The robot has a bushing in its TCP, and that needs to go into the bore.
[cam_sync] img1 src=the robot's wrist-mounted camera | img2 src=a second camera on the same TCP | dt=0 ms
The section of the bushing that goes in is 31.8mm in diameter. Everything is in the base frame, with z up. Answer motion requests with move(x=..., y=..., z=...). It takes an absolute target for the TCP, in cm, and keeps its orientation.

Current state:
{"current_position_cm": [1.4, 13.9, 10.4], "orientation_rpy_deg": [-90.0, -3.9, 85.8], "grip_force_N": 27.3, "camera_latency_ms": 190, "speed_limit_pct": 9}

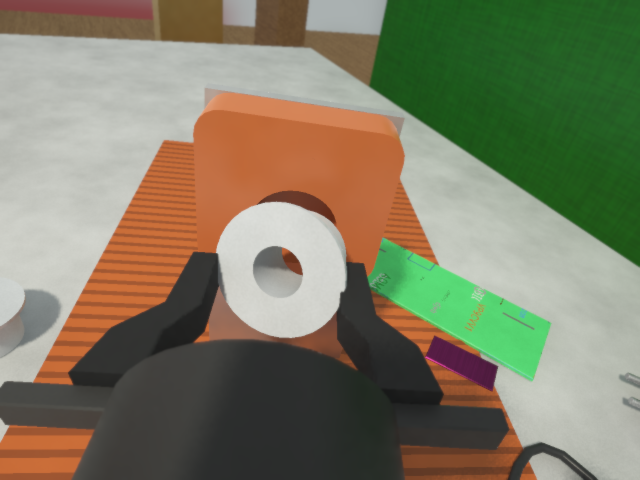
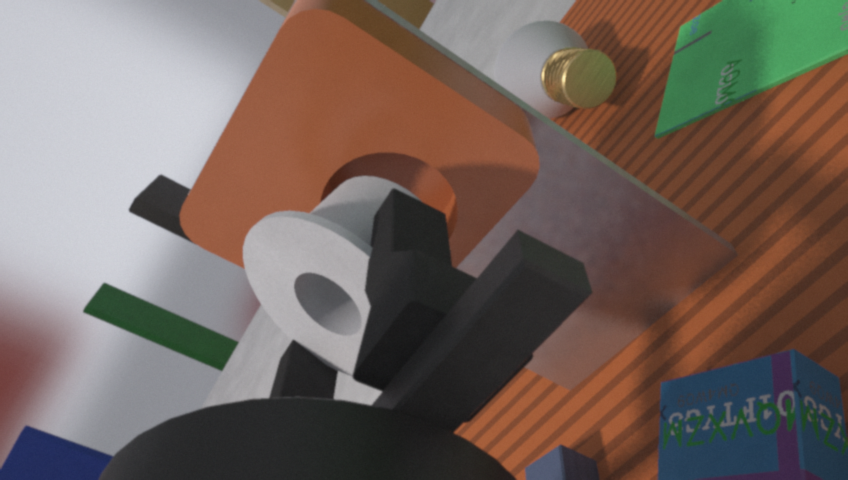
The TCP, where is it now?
[1.4, 13.9, 10.4]

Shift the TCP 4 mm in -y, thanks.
move(x=1.4, y=13.5, z=10.4)
